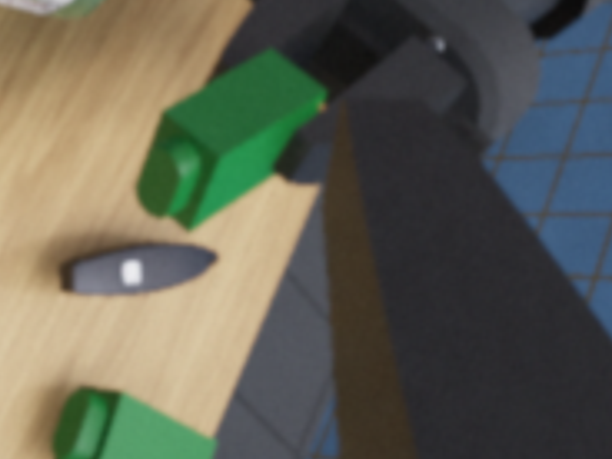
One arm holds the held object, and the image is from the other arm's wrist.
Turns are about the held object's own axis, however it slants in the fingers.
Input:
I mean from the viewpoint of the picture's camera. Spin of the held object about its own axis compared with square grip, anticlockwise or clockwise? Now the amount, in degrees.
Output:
anticlockwise, 6 degrees
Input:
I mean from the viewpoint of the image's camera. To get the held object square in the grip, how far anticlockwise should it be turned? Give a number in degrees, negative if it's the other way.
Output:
-6
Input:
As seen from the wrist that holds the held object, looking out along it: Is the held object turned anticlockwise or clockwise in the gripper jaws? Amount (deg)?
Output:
clockwise, 6 degrees
